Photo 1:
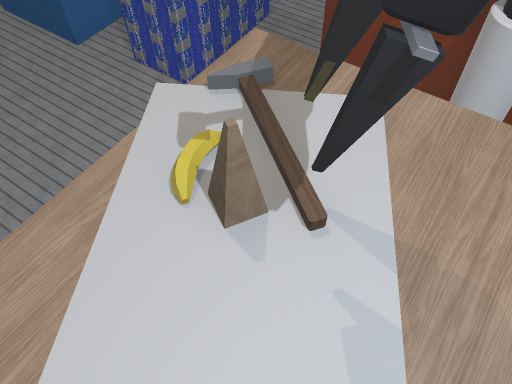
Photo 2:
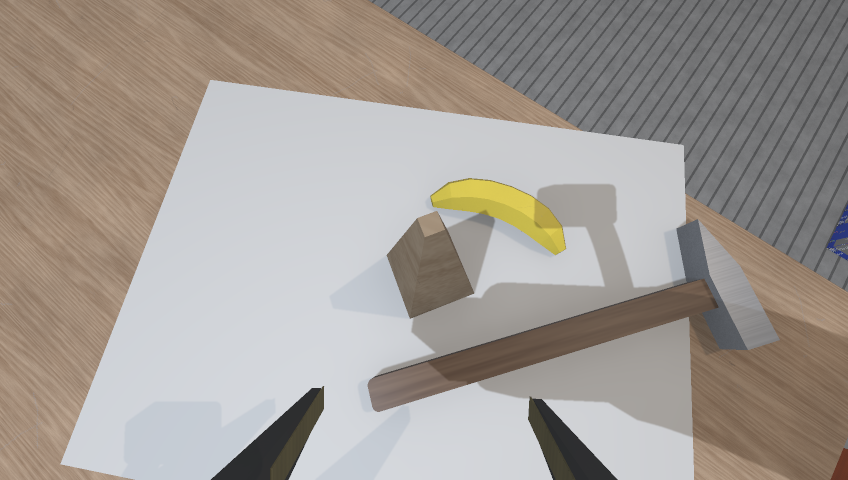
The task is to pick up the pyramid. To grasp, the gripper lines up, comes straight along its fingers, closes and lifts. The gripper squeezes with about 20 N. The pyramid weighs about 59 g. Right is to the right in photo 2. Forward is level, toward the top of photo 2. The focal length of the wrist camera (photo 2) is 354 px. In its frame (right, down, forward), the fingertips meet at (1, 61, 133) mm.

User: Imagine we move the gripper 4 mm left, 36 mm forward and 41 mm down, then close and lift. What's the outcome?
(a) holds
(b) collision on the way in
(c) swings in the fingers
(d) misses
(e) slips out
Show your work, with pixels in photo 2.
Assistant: Open fingertips: (344, 309) and (493, 316)
Their height above the table: 57 mm
Way in: clear.
Between the pads: nothing. They close 11 mm to the side of it.
Answer: d

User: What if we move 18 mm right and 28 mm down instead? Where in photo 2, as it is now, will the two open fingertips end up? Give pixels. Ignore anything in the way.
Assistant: (380, 387) and (551, 396)

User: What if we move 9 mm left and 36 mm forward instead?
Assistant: (307, 302) and (497, 310)

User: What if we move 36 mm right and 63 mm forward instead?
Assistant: (420, 236) and (603, 243)

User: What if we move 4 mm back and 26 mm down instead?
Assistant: (340, 397) and (513, 405)

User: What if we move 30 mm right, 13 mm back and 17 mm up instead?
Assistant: (398, 449) and (641, 462)

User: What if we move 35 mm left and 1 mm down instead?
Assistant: (233, 397) and (434, 407)
